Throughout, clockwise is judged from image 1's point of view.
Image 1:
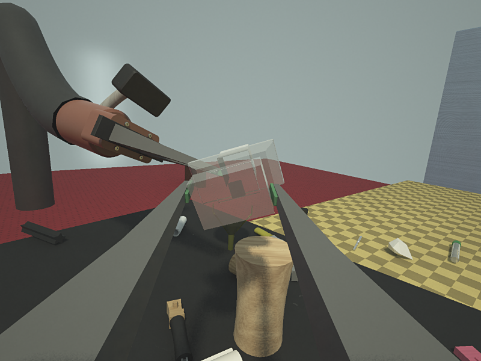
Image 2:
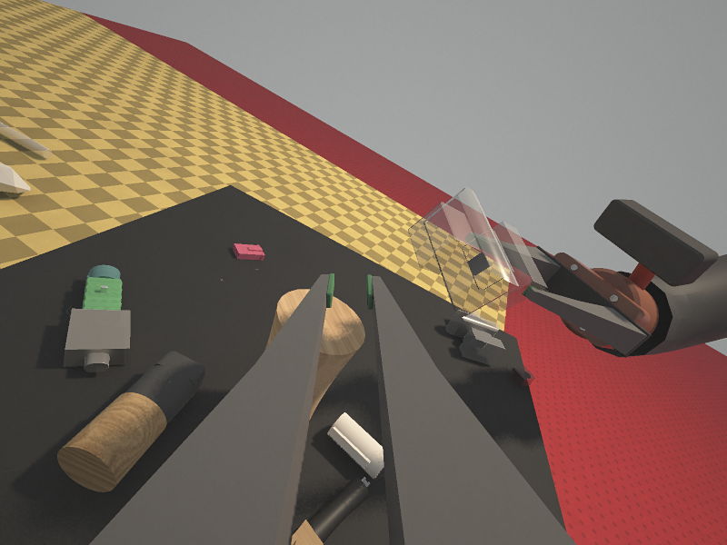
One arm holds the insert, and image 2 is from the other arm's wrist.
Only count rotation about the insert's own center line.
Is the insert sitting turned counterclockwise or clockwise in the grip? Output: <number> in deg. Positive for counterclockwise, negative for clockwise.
19

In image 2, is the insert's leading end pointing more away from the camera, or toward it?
Toward

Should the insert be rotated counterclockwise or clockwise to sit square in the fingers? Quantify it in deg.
19° clockwise
